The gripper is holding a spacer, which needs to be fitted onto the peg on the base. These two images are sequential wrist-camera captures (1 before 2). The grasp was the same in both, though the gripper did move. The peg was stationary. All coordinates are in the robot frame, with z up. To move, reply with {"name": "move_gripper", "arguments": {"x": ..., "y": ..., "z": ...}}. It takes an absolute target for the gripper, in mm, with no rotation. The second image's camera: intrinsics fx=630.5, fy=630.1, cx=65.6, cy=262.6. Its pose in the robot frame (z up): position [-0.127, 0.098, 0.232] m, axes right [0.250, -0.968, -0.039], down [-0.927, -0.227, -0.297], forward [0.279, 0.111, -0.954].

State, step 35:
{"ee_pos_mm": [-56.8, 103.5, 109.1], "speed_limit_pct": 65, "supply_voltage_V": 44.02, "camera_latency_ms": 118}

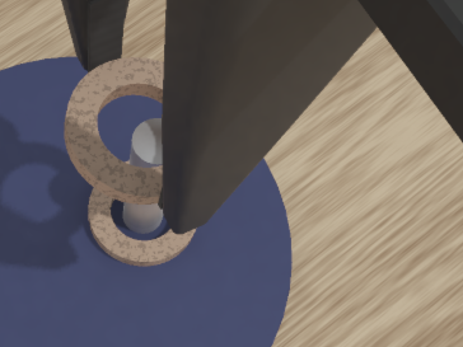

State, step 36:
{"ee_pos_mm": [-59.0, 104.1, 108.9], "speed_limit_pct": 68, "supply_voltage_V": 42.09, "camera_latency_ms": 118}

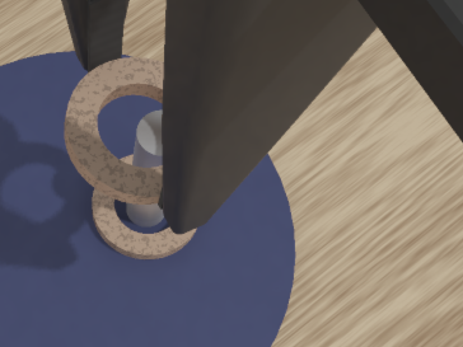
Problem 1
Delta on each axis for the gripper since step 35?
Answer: [-2.2, 0.6, -0.2]
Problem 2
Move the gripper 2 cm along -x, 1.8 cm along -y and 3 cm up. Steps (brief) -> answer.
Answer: Now at [-59.0, 104.1, 108.9]
Move by [-20.0, -18.0, 30.0]
x: -59.0 - 20.0 = -79.0
y: 104.1 - 18.0 = 86.1
z: 108.9 + 30.0 = 138.9
=> {"name": "move_gripper", "arguments": {"x": -79.0, "y": 86.1, "z": 138.9}}
